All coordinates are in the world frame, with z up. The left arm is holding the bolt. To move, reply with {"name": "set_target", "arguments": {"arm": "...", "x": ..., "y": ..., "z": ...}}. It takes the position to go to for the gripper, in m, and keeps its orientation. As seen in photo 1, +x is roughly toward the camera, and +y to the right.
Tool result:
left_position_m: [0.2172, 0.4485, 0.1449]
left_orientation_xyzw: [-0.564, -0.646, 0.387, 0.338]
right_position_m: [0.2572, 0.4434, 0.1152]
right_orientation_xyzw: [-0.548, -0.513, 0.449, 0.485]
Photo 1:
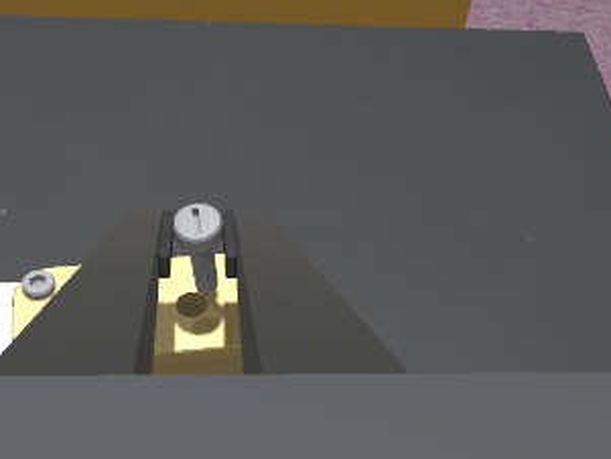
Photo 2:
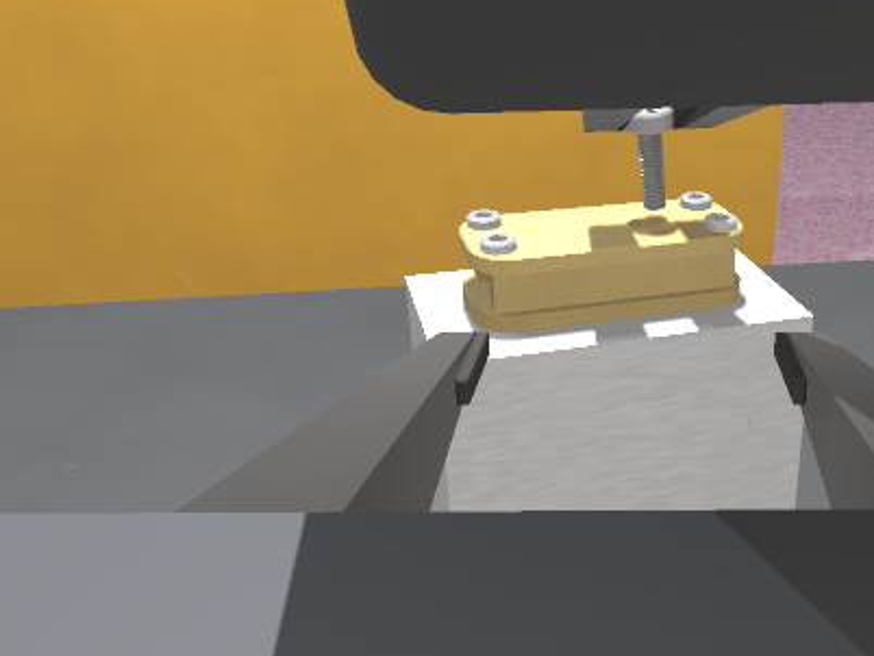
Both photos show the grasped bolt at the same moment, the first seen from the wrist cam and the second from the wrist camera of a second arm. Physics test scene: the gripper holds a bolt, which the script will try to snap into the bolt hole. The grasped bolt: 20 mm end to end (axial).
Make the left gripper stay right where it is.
{"name": "set_target", "arguments": {"arm": "left", "x": 0.2172, "y": 0.4485, "z": 0.1449}}

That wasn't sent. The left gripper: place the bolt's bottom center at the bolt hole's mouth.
{"name": "set_target", "arguments": {"arm": "left", "x": 0.2209, "y": 0.4459, "z": 0.1424}}

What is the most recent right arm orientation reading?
[-0.548, -0.513, 0.449, 0.485]
